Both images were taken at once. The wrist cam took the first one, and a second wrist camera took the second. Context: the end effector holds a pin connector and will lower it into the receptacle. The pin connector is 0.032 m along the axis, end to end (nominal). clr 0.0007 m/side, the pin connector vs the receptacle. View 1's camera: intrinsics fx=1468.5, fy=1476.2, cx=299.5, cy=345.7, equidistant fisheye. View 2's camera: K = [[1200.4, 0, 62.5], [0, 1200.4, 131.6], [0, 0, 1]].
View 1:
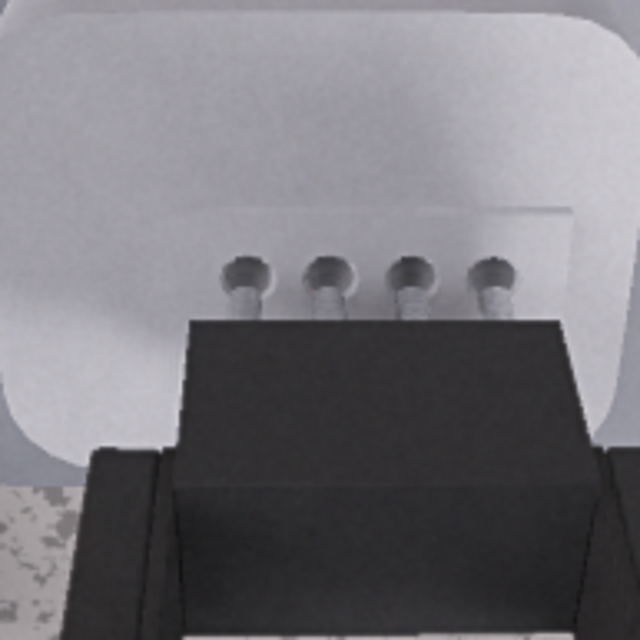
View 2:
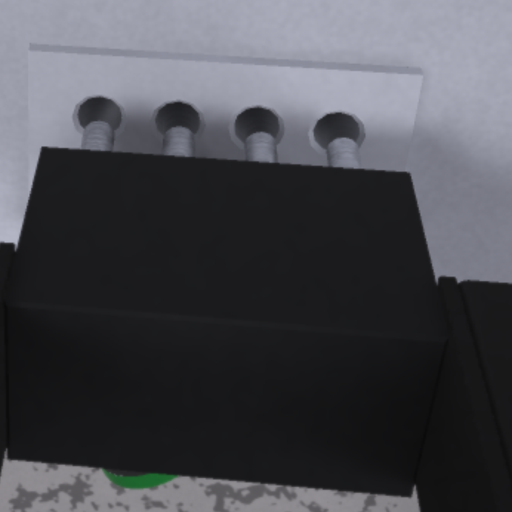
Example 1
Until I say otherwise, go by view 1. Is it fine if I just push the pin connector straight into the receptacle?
Yes. It's lined up and straight, so push it straight in.
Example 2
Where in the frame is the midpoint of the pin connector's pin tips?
(369,334)
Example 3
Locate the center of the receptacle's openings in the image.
(370,313)
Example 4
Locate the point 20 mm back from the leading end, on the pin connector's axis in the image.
(378,466)
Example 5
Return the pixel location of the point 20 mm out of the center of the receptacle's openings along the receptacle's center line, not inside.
(379,440)
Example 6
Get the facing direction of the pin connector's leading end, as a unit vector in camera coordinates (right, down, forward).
[0.00, -0.57, 0.82]
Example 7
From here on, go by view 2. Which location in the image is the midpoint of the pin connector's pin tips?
(216,176)
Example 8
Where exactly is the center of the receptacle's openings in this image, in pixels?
(214,159)
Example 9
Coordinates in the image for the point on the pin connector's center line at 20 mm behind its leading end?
(215,303)
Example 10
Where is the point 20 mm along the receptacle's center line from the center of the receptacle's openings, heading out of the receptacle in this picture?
(212,279)
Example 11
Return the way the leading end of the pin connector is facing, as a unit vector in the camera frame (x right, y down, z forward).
[0.11, -0.52, 0.85]
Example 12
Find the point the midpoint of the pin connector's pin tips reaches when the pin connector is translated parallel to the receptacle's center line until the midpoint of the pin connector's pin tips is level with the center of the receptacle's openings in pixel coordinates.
(216,158)
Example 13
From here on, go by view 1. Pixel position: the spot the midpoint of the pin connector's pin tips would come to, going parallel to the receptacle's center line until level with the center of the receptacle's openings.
(367,315)
